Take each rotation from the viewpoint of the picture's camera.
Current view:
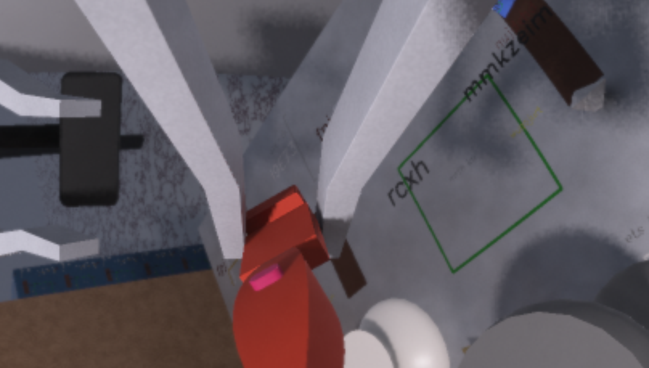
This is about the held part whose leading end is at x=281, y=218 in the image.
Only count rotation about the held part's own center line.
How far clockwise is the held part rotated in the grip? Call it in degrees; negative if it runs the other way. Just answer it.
-30
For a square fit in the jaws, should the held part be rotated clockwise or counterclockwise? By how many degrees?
30 degrees clockwise
